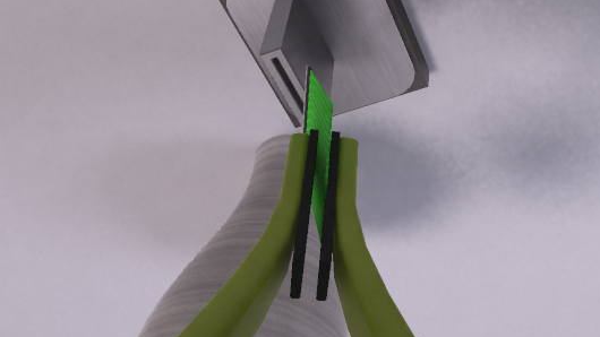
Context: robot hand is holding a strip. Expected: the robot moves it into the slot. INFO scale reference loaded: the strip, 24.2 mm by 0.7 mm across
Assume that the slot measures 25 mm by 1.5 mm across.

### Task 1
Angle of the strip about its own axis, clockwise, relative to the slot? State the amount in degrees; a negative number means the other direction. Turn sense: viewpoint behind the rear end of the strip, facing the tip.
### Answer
28

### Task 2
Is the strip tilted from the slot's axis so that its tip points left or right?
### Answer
Left

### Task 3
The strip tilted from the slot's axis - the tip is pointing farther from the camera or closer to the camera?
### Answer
Farther

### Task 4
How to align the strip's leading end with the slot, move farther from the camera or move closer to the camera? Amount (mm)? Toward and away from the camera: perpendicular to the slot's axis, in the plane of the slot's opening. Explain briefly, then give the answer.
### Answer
Tip at [304, 112], slot at [294, 94]
Gap along the axis ≈ 15.2 mm
Pushed straight in, it lands at [309, 78]
Its miss has a component of 18.5 px closer to the camera
Scale that way ≈ 2.96 px/mm
Offset = 18.5 / 2.96 = 6.2 mm
So: Farther, 6.2 mm

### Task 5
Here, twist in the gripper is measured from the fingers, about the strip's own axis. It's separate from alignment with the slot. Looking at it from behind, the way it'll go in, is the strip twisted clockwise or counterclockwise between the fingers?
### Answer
counterclockwise

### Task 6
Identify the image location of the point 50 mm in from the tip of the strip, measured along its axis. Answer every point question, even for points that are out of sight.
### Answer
[326, 174]

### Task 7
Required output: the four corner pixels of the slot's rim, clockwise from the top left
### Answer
[271, 59], [276, 58], [315, 126], [311, 127]

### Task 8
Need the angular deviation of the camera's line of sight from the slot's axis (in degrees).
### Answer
37°

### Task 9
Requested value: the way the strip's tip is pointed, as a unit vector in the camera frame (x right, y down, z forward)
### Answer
[-0.17, -0.16, 0.97]

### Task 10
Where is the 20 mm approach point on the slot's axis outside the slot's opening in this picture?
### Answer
[285, 141]

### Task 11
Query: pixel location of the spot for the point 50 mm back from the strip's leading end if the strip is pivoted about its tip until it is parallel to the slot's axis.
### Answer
[278, 282]
